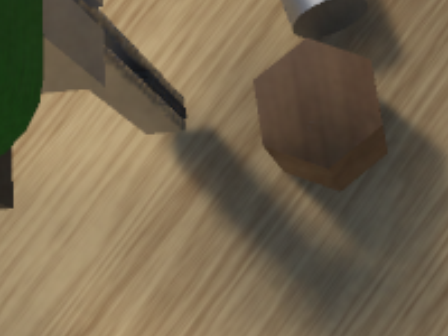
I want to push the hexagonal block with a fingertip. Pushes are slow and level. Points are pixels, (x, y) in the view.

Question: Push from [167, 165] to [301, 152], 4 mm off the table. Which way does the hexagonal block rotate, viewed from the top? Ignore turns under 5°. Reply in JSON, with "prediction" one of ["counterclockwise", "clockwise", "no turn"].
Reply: {"prediction": "counterclockwise"}

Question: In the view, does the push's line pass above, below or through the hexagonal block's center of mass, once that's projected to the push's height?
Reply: Below it

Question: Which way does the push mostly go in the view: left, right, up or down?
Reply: right
